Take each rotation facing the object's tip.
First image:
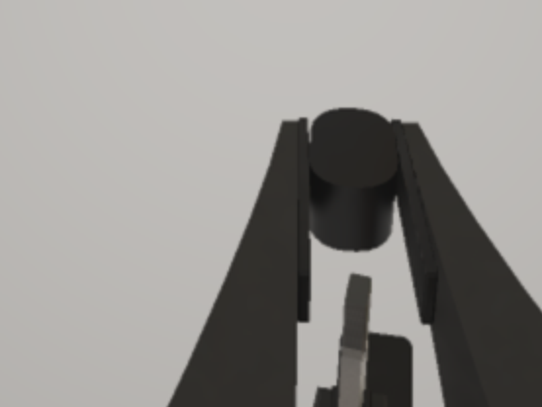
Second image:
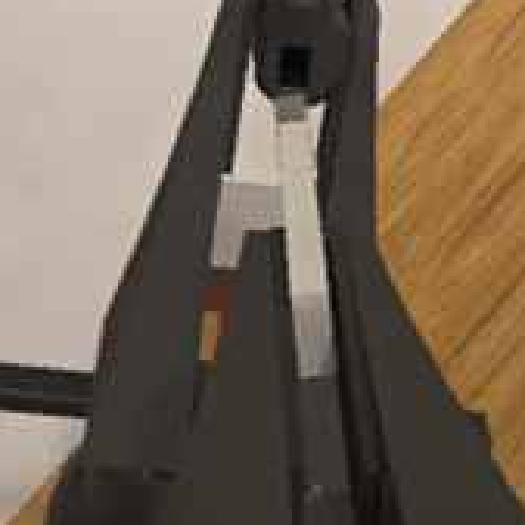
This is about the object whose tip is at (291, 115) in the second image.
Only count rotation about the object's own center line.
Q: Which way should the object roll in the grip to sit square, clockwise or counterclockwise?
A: counterclockwise
